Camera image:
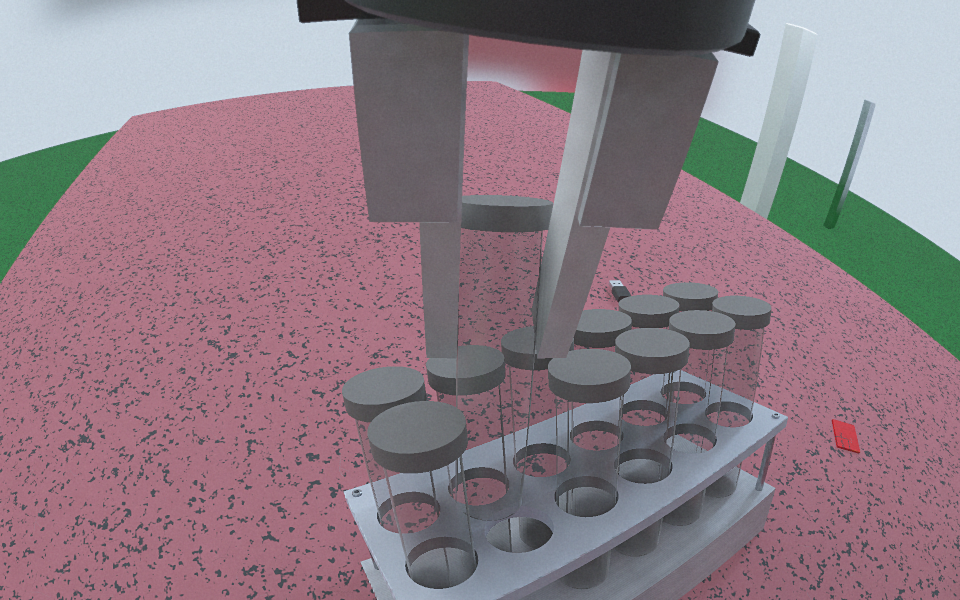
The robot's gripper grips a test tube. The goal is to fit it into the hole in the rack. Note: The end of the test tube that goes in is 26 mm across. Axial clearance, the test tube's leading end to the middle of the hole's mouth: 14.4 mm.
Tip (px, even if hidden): [488, 500]
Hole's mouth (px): [519, 528]
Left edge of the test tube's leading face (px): [458, 500]
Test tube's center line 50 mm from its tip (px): [493, 389]
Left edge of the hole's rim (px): [484, 531]
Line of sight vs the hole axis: 46°
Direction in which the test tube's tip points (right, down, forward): [-0.03, 0.95, 0.31]
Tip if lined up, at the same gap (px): [517, 502]
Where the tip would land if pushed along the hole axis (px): [491, 526]

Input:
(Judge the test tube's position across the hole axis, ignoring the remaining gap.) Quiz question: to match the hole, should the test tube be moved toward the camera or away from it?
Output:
Toward it

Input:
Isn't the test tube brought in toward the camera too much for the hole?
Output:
No

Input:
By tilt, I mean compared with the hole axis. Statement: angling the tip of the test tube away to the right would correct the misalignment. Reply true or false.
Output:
true

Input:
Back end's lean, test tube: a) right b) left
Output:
a

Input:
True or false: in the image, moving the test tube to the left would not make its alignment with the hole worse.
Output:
False
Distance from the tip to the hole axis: 11.5 mm
